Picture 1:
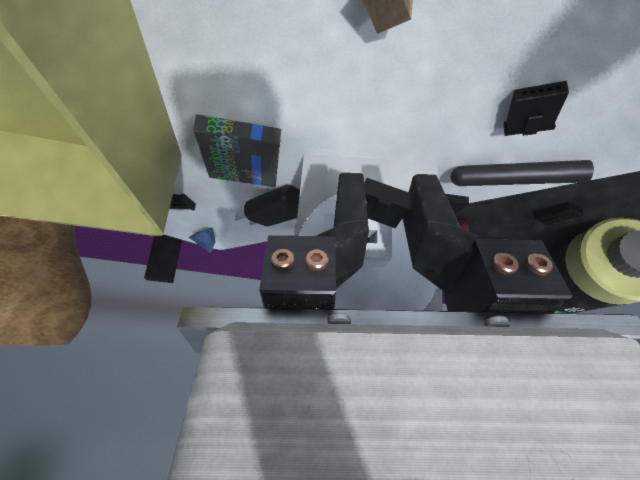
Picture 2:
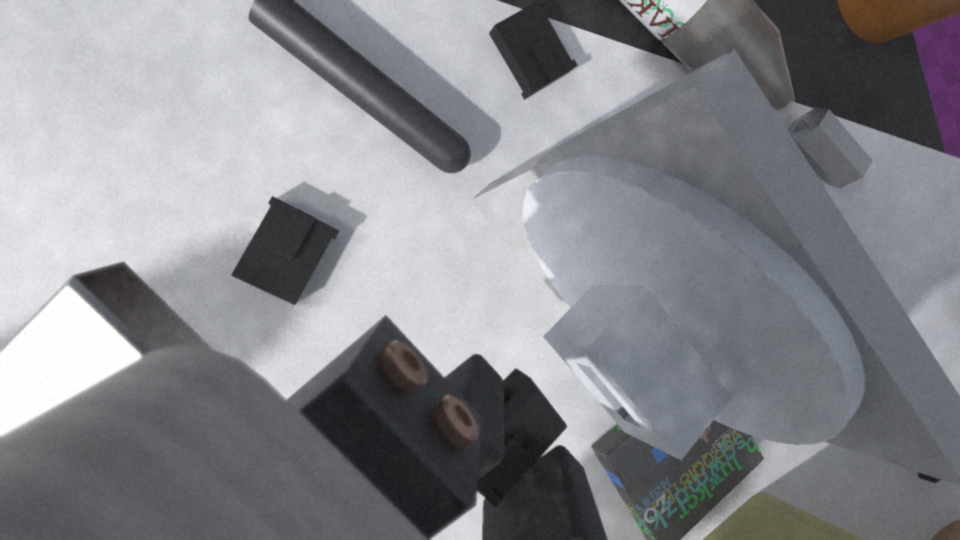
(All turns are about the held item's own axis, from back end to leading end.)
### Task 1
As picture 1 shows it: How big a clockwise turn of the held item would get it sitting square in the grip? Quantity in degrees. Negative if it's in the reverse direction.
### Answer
-20
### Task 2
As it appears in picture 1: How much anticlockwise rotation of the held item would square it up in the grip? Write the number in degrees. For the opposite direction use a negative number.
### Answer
20
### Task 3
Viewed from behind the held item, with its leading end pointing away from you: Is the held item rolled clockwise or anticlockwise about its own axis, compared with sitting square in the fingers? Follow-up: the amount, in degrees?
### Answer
clockwise, 20°
